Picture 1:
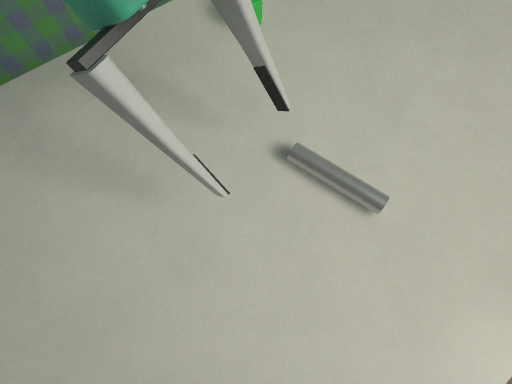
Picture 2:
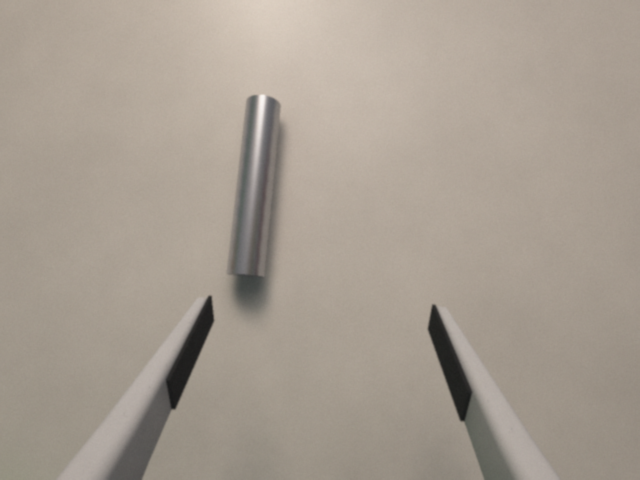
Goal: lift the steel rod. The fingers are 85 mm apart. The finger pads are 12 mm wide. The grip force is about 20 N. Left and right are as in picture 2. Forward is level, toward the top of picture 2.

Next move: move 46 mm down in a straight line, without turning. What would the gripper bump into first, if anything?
Nothing
